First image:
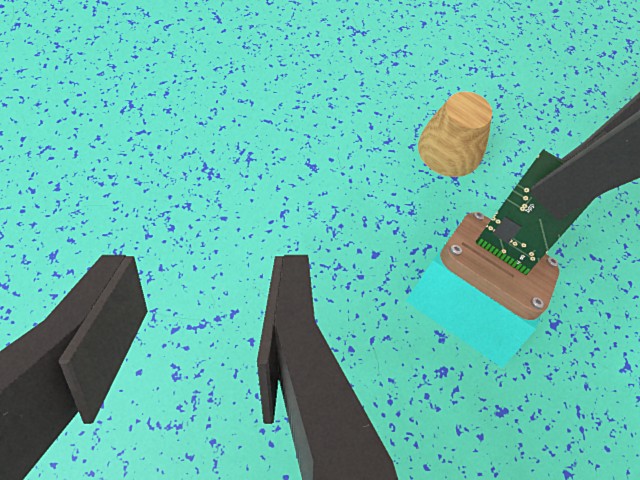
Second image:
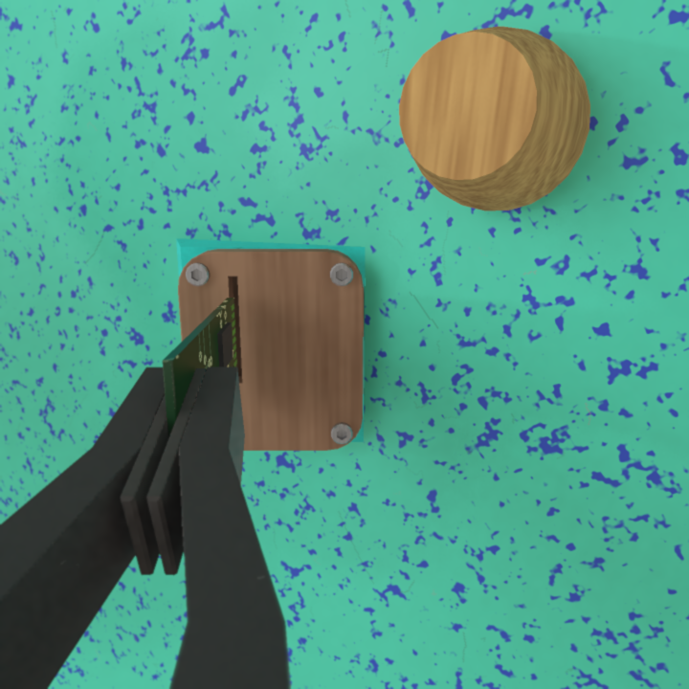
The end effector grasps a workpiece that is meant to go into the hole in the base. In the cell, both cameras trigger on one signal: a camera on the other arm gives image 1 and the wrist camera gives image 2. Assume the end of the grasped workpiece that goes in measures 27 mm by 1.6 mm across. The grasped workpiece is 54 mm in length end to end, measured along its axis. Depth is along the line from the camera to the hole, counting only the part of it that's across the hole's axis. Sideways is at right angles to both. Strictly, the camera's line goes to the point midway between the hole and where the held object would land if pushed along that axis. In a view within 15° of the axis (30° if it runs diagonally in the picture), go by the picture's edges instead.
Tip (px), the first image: (500,258)
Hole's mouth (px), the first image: (487,259)
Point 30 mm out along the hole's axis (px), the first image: (523,214)
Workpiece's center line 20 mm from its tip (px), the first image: (524,228)
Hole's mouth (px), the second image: (235,330)
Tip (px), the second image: (233,351)
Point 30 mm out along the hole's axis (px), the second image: (209,365)
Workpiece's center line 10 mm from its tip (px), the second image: (225,362)
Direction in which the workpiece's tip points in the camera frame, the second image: [0.00, -0.26, 0.97]
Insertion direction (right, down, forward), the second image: [0.00, -0.26, 0.97]
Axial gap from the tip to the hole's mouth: 4 mm
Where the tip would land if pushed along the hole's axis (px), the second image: (236,346)
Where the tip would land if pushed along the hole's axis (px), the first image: (495,264)

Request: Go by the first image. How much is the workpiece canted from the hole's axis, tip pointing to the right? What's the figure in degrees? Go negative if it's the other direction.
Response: 0
